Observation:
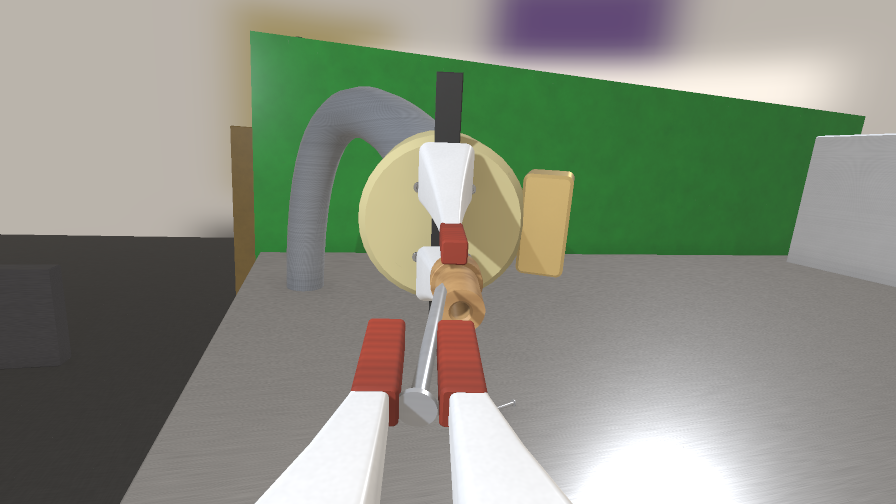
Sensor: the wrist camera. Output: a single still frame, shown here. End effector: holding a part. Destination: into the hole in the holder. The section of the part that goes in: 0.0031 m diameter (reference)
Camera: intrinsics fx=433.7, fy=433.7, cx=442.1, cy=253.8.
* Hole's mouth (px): [460, 312]
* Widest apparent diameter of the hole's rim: 19 px
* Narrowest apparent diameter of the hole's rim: 17 px
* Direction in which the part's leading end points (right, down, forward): [0.09, -0.36, 0.93]
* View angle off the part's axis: 25.4°
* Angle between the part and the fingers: 6.9°
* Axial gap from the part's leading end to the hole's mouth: 2 mm
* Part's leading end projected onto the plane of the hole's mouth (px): [442, 279]
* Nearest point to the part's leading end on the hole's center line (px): [461, 316]
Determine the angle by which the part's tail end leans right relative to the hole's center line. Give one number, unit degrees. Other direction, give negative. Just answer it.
-6.9
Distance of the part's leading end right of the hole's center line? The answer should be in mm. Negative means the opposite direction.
-4
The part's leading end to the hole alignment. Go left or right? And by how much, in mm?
4 mm right
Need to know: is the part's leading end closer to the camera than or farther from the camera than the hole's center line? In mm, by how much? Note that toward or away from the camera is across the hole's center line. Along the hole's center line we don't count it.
10 mm closer
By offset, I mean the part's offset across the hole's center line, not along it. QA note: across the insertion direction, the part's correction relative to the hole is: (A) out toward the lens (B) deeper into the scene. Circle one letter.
B
